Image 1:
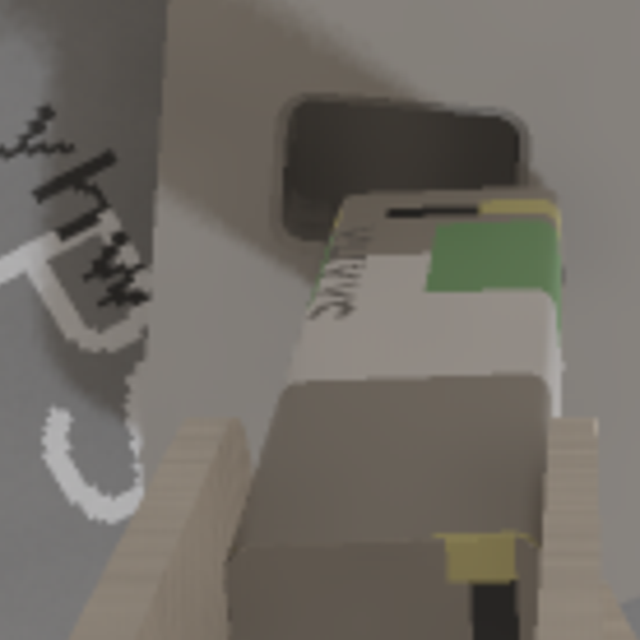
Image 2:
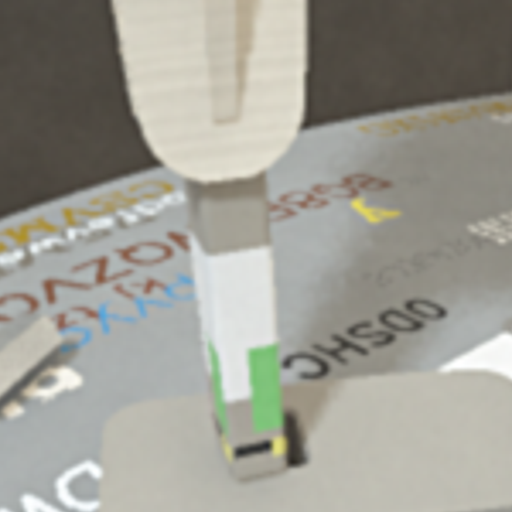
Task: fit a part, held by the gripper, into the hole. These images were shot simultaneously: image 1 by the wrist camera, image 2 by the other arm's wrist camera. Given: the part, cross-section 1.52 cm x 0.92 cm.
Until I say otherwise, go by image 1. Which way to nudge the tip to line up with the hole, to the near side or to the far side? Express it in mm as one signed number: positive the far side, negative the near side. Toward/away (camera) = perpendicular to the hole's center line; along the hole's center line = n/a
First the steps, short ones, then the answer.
Image 1: tip at (452, 254), hole at (399, 181)
Image 2: tip at (248, 448), hole at (272, 438)
Let g be the gap along the axis, d the offset away from image 1's camera, and s the offset to the right in image 1
s ≈ 4.0 mm
In image 1 it looks 4.5 mm out along the axis: 0.26 g + 0.96 d - 0.04 s = 4.5
In image 2 it looks -1.6 mm out along the axis: 0.8 g - 0.06 d - 0.59 s = -1.6
Solving: g = 1.3 mm, d = 4.5 mm
=> -4.5

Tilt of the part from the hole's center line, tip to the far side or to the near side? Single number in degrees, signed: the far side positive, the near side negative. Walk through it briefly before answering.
If it were straight, the part would be seen about 16° from end-on
It's seen about 17° from end-on
Its tail end leans 17 - 16 = 1° to the far side, so its tip points to the near side
=> -1

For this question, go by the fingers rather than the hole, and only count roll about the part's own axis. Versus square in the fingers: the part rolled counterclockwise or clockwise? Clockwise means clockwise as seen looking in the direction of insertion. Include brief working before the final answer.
Across its tip, its midline runs from (342, 258) to (563, 250)
Square in the fingers, that would run from (342, 254) to (563, 254)
So it's rolled about 2° counterclockwise
=> Counterclockwise

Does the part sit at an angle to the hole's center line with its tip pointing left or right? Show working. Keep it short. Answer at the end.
Tip at (452, 254)
50 mm back along its center line: (403, 541)
If it were straight, that would be at (440, 529)
The difference has a component of 36.6 px left
At about 19.41 px/mm, that's 36.6 / 19.41 = 1.9 mm
Its tail end leans asin(1.9 / 50) = 2° that way, so its tip points right
=> Right

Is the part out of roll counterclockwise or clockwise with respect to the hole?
Counterclockwise

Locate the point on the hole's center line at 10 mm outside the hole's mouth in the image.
(394, 221)

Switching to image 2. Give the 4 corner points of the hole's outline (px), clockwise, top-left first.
(239, 415), (294, 409), (308, 463), (248, 470)

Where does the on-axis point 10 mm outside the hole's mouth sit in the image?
(269, 389)

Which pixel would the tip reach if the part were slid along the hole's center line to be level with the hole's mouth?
(249, 455)

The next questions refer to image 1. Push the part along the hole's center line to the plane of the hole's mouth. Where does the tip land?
(452, 248)

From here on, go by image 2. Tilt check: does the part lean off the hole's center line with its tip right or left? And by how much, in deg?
Right, 1 degree
